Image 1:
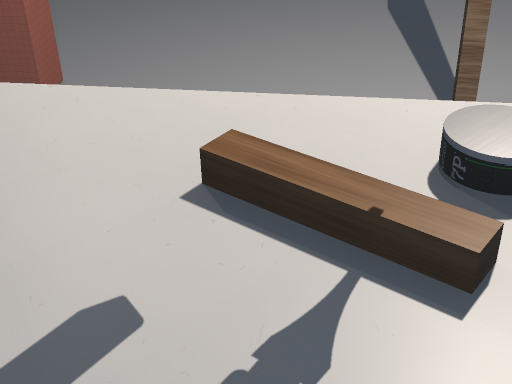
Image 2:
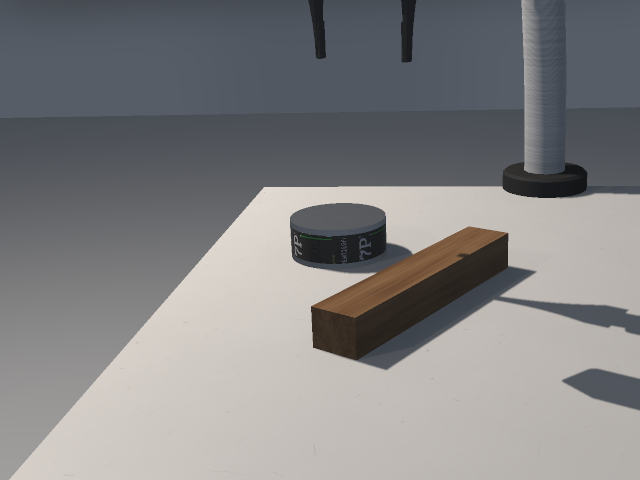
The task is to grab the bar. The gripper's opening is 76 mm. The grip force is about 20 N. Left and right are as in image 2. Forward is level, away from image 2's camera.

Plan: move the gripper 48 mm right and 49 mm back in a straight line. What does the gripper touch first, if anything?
Nothing
